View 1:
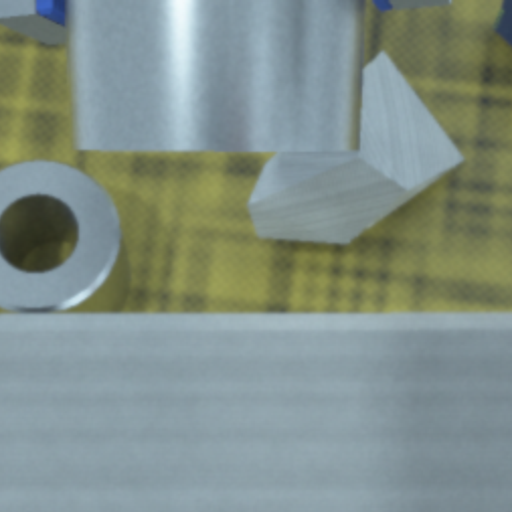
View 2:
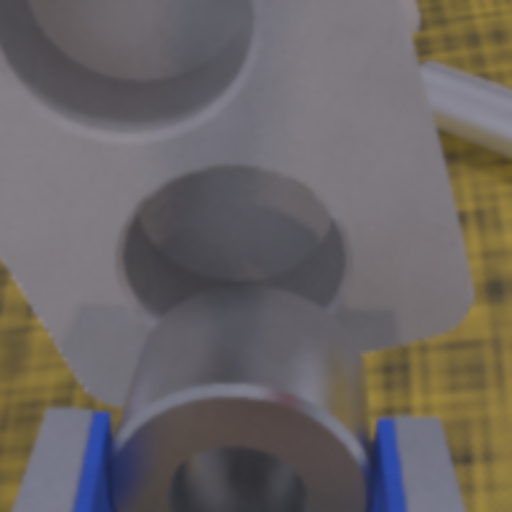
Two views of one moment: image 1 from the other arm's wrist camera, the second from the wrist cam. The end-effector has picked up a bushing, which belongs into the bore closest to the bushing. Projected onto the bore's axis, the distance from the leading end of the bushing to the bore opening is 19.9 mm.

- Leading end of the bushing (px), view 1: [214, 149]
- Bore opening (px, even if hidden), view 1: [218, 318]
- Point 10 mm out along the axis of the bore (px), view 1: [218, 229]
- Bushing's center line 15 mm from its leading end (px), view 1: [215, 12]
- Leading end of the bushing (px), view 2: [251, 388]
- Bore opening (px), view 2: [234, 269]
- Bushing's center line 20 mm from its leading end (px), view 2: [240, 477]
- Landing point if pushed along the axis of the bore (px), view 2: [251, 303]
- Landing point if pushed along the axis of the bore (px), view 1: [215, 318]

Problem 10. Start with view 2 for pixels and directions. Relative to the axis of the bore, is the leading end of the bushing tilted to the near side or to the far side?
Far side

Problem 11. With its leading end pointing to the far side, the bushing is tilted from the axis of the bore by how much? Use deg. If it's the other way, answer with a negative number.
+9

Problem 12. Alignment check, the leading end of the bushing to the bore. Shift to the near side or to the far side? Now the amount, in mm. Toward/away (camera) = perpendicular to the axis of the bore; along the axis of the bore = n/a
Near side, 7 mm

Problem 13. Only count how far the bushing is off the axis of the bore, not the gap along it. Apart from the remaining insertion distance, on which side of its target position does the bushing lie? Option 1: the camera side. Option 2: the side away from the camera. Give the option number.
2

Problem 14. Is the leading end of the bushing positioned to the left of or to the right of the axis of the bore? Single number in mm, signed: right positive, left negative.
+3

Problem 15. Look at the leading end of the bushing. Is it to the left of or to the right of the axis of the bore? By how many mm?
Right, 3 mm

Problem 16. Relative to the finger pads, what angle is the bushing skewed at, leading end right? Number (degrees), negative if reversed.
+3
